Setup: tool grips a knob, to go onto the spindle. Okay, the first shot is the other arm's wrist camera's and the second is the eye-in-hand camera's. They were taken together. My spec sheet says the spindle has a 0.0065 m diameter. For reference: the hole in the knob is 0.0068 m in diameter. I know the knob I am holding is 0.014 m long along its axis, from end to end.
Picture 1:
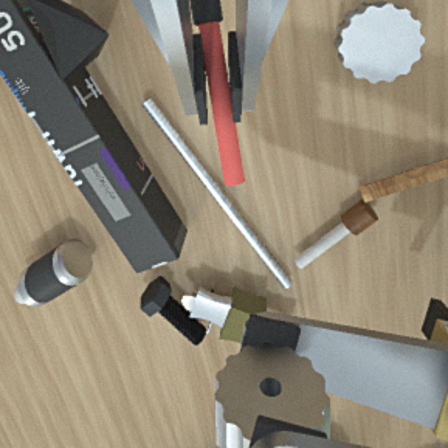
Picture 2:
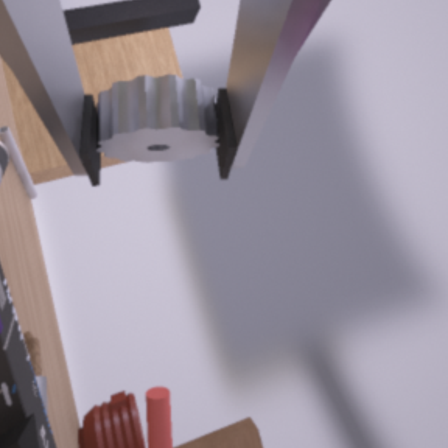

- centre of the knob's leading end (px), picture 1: [270, 387]
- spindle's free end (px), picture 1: [234, 181]
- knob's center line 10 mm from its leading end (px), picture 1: [271, 417]
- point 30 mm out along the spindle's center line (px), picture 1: [249, 273]
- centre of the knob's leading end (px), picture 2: [158, 147]
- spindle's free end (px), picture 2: [157, 392]
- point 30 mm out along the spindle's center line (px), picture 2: [152, 274]
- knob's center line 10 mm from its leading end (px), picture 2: [156, 115]
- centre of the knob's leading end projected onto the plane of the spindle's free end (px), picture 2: [170, 393]
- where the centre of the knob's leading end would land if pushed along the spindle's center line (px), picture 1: [237, 185]
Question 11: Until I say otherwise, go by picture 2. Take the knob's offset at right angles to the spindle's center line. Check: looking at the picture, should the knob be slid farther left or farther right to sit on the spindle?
Farther left
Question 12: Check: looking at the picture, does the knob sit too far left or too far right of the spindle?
Too far right
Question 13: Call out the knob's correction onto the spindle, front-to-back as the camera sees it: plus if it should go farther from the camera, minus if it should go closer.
+1 mm
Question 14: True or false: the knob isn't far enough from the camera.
True
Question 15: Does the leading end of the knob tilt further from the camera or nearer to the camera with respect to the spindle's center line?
nearer
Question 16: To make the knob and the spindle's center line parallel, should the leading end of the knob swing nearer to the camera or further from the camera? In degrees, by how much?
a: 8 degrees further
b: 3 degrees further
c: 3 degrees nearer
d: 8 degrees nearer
a
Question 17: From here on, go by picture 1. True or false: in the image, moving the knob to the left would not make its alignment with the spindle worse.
True
